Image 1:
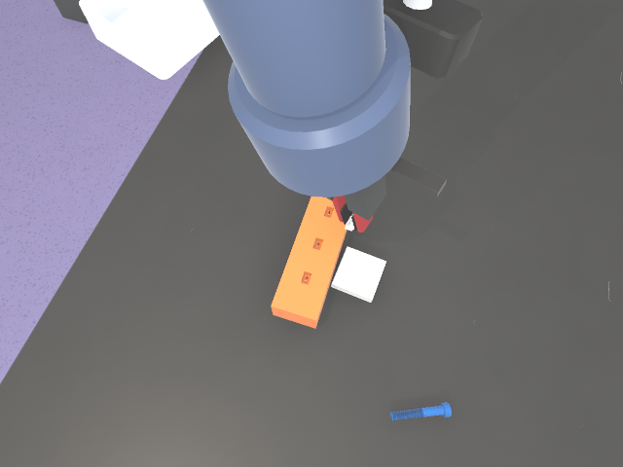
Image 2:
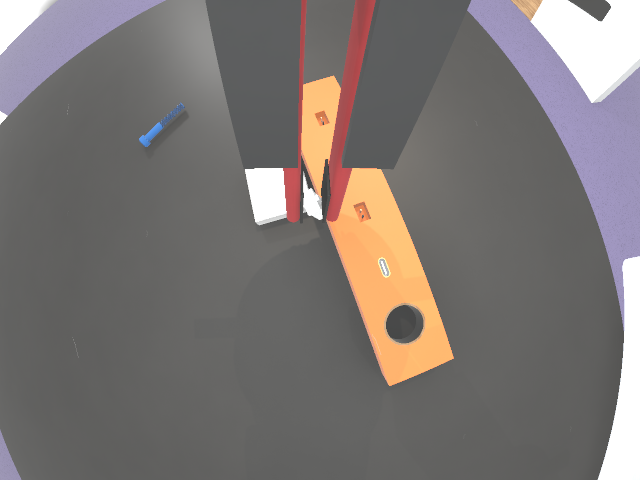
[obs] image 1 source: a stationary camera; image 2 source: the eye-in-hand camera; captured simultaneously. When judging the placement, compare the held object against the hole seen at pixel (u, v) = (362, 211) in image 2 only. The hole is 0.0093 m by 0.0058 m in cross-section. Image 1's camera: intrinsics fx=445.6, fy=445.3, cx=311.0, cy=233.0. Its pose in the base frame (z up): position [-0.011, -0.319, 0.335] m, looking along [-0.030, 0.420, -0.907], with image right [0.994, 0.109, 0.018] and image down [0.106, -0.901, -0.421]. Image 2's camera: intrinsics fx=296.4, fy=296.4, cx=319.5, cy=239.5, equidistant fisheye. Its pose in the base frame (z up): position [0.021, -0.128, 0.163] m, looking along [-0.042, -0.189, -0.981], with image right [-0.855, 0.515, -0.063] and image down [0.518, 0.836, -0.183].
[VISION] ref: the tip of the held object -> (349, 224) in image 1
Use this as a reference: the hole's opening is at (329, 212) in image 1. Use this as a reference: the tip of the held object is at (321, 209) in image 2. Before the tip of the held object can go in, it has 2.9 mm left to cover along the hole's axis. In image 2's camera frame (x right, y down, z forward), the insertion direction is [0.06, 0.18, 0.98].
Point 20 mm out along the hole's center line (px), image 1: (330, 199)
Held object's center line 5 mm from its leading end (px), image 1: (351, 222)
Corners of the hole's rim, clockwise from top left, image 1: (327, 206), (334, 208), (330, 218), (323, 216)
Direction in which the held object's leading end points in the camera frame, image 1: [-0.27, 0.26, 0.93]
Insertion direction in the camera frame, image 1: [-0.02, 0.42, 0.91]
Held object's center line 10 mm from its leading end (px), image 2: (313, 204)
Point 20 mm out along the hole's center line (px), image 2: (365, 198)
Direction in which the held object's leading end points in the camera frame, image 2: [0.35, 0.14, 0.92]
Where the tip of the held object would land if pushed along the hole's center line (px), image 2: (321, 211)
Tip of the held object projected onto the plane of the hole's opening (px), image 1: (348, 226)
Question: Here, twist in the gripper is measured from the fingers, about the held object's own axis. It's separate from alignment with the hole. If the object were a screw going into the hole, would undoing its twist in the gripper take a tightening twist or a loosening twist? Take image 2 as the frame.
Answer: It would take a tightening twist of 22 degrees.
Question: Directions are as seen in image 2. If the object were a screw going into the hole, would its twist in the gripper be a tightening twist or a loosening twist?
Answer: It would be a loosening twist of 22 degrees.
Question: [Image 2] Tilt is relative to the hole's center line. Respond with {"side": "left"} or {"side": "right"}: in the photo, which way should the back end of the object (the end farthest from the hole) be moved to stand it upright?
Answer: {"side": "right"}
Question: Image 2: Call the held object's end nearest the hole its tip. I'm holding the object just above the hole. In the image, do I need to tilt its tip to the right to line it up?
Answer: No
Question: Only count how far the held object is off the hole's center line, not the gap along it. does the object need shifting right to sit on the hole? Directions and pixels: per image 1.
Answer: no
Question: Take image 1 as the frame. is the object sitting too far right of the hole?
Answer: yes
